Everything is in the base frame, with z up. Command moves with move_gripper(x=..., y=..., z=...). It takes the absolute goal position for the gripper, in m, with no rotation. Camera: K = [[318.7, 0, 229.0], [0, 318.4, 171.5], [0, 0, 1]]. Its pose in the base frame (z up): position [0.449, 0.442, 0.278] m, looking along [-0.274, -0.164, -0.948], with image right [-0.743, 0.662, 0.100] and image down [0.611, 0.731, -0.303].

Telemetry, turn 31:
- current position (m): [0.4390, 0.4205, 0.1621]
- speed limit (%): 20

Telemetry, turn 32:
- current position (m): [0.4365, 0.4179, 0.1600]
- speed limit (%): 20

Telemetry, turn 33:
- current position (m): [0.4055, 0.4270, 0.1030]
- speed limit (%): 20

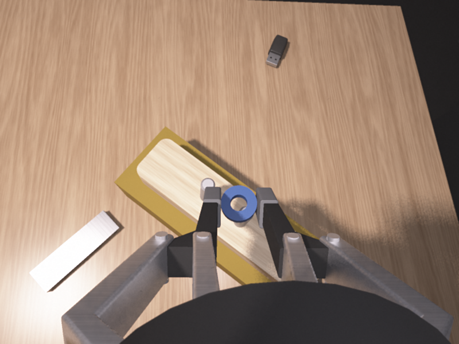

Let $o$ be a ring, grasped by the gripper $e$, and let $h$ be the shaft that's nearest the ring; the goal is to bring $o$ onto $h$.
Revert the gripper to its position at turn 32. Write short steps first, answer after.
Now at [0.4055, 0.4270, 0.1030]
Move by [0.0310, -0.0091, 0.0570]
x: 0.4055 + 0.0310 = 0.4365
y: 0.4270 - 0.0091 = 0.4179
z: 0.1030 + 0.0570 = 0.1600
Answer: move_gripper(x=0.4365, y=0.4179, z=0.1600)
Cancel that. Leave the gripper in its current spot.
move_gripper(x=0.4055, y=0.4270, z=0.1030)
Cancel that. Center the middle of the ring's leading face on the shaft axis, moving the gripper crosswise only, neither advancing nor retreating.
move_gripper(x=0.4032, y=0.4328, z=0.1030)
